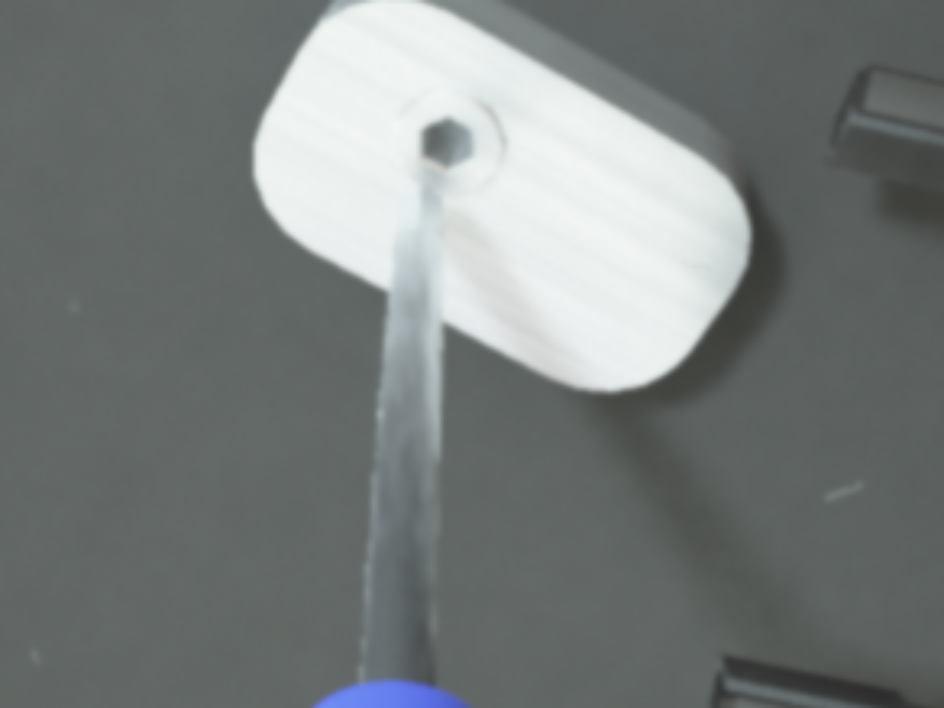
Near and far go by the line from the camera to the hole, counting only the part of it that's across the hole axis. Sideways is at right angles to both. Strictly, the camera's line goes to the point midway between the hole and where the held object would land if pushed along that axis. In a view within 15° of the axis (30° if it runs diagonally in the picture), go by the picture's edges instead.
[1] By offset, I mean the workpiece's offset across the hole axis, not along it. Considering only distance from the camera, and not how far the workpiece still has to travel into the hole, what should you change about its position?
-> Move it closer to the camera

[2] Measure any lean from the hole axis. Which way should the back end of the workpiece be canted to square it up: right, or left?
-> It should be canted left.

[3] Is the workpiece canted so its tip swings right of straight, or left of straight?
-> Left

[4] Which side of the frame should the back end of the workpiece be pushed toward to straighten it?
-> Left
